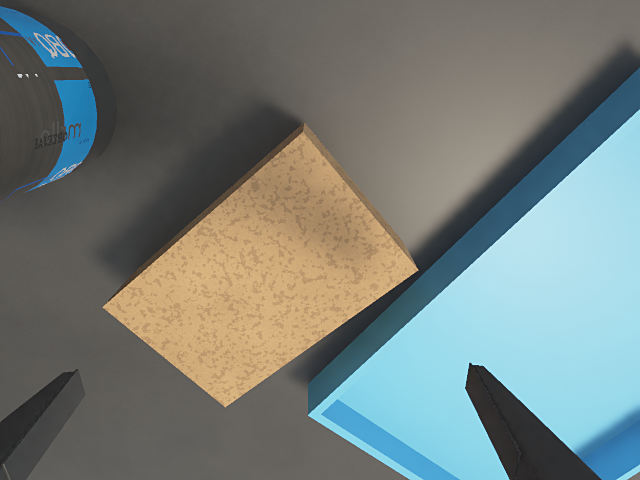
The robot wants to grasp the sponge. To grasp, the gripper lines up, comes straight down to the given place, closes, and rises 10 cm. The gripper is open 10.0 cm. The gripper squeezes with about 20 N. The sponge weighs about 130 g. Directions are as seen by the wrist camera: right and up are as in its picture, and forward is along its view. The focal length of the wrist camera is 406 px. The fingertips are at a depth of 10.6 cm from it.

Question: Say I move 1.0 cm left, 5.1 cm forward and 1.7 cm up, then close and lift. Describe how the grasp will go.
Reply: A finger hits the sponge on the way in.
